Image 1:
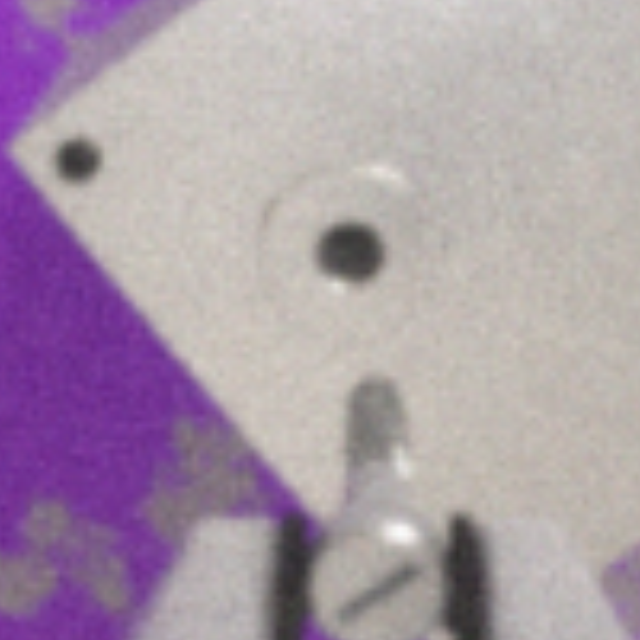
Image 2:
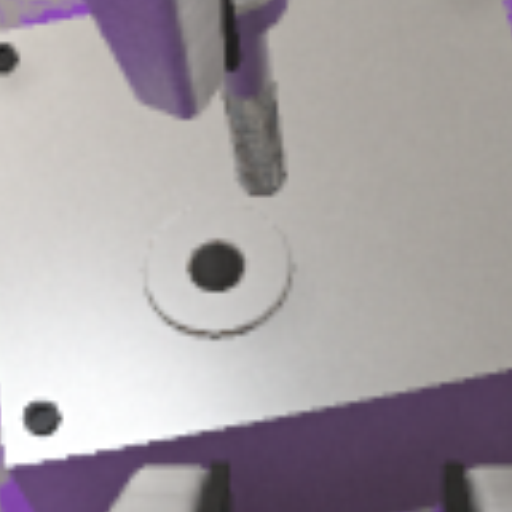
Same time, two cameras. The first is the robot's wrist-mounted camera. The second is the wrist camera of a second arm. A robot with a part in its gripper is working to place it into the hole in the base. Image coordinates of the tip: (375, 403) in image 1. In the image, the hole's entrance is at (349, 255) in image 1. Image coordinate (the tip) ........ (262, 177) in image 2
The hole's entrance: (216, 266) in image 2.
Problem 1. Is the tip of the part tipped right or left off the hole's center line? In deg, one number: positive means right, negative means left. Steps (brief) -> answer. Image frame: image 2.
Tip at (262, 177)
30 mm back along its center line: (238, 26)
If it were straight, that would be at (241, 29)
The difference has a component of 2.4 px left
At about 9.58 px/mm, that's 2.4 / 9.58 = 0.3 mm
Its back end leans asin(0.3 / 30) = 1° that way, so its tip points right
Answer: +1
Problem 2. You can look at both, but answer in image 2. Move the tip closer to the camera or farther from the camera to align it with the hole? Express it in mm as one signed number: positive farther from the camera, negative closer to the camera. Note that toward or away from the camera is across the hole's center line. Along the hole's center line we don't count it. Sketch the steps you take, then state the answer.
Image 2: tip at (262, 177), hole at (216, 266)
Image 1: tip at (375, 403), hole at (349, 255)
Let g be the gap along the axis, d the offset away from image 2's camera, and s the offset to the right in image 2
s ≈ 7.5 mm
In image 2 it looks 9.3 mm out along the axis: 0.48 g + 0.88 d - 0.03 s = 9.3
In image 1 it looks 14.3 mm out along the axis: 0.31 g - 0.6 d + 0.73 s = 14.3
Solving: g = 24.0 mm, d = -2.3 mm
Answer: +2.3
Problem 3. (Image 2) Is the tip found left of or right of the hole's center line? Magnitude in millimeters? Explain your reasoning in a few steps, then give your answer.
Tip at (262, 177), hole at (216, 266)
Gap along the axis ≈ 23.8 mm
Pushed straight in, it lands at (275, 270)
Its miss has a component of 57.1 px right
Scale that way ≈ 7.57 px/mm
Offset = 57.1 / 7.57 = 7.5 mm
Answer: right, 7.5 mm
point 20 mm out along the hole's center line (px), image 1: (346, 319)
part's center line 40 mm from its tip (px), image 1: (377, 592)
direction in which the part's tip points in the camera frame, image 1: [-0.02, -0.18, 0.98]
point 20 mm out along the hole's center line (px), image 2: (200, 189)
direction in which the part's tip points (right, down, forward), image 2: [0.03, 0.59, 0.80]
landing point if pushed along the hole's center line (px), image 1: (376, 319)
